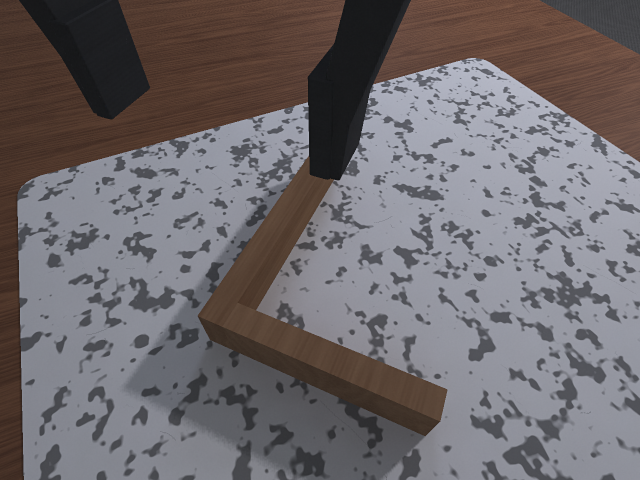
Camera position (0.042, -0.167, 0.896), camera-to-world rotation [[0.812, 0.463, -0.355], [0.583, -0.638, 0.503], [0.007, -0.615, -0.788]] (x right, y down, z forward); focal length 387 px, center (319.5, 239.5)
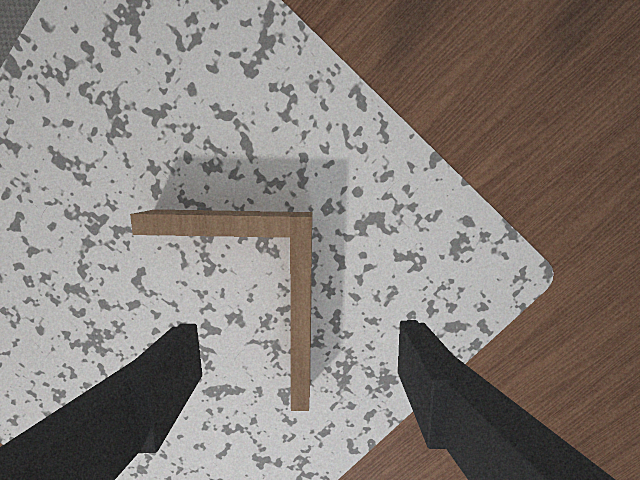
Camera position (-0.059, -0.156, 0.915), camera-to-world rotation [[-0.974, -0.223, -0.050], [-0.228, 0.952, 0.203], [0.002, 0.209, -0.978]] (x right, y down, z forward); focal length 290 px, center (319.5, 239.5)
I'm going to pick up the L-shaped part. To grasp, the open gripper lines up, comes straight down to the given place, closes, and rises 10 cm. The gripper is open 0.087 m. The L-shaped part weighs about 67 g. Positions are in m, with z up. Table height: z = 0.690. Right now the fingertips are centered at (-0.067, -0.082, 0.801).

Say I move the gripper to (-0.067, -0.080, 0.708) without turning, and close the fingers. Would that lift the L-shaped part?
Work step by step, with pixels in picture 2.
Open fingertips: (249, 282) and (365, 280)
Their height above the table: 0.018 m
Way in: clear.
The fingers overlap it by 0.011 m from their tips.
Width at the pads: 0.014 m
Once gripped, the pads press on it head-on.
Weight: about 67 g
Center of mass: (268, 276), 0.025 m horizontally from the middle of where it's gripped
The pads can hold that.
Answer: Yes
